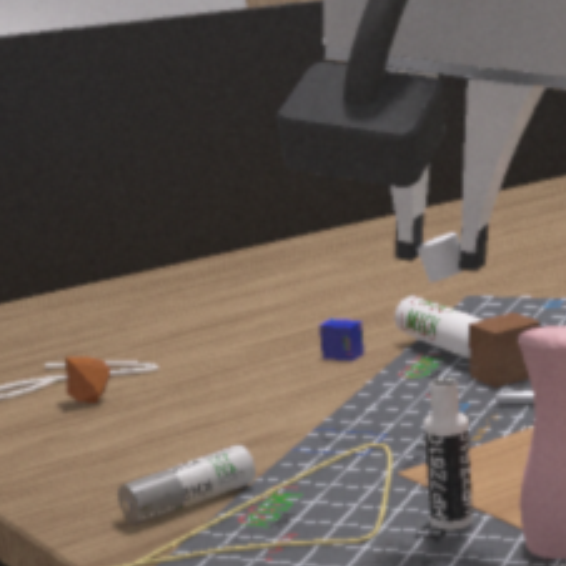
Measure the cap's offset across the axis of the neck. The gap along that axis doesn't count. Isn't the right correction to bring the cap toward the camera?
Yes

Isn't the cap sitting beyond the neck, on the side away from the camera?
Yes

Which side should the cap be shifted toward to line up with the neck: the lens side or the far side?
the lens side

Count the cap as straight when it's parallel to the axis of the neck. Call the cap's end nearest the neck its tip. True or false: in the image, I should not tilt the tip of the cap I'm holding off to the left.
False

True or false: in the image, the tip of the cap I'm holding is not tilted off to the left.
True

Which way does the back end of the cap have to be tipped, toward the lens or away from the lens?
Toward the lens

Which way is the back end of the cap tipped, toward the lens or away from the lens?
Away from the lens

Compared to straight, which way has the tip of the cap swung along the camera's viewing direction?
Toward the camera

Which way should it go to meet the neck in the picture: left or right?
Left

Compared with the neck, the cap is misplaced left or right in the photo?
Right
